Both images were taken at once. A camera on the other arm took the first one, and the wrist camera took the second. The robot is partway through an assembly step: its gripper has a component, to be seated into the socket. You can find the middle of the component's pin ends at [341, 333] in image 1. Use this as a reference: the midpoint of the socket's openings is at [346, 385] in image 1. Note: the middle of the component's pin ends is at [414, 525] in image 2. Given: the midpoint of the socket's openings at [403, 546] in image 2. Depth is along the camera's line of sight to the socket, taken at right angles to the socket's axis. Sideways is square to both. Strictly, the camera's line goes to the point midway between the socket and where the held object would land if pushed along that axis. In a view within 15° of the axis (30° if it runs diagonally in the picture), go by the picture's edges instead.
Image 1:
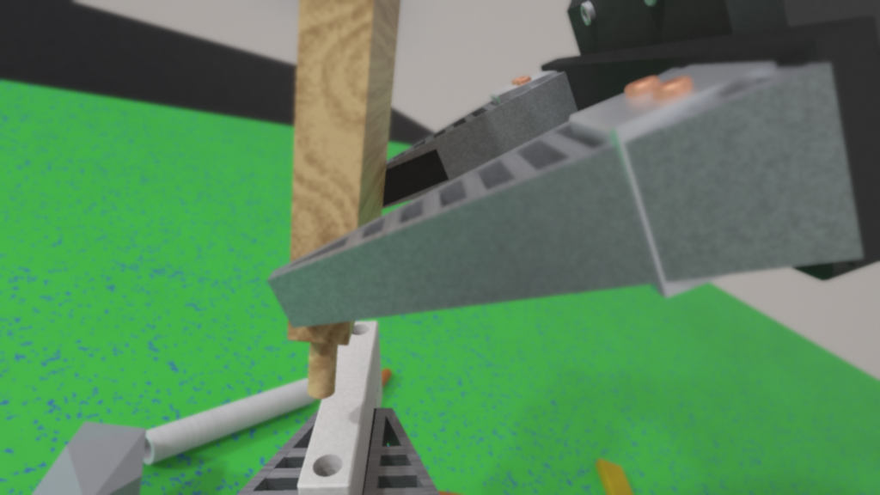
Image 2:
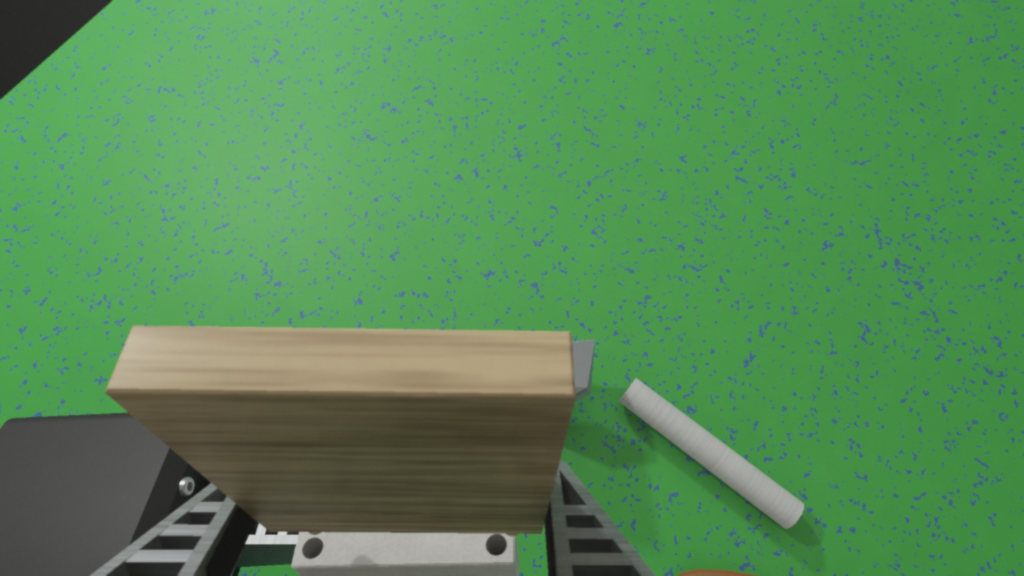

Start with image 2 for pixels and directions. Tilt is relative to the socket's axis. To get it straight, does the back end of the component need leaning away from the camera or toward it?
Away from the camera

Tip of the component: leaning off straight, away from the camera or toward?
Away

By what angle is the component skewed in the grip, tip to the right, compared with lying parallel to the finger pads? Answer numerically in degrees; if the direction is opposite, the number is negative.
0
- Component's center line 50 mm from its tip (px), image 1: [356, 102]
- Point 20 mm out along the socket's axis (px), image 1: [338, 305]
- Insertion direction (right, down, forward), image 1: [0.01, 0.92, 0.39]
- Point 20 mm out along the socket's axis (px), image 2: [387, 514]
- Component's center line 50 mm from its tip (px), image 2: [384, 450]
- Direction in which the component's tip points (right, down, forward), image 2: [-0.02, 0.58, 0.82]
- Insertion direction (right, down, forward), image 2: [0.06, 0.67, 0.74]
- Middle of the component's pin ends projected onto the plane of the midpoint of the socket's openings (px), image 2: [422, 541]
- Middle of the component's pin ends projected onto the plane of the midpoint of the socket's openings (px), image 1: [344, 372]
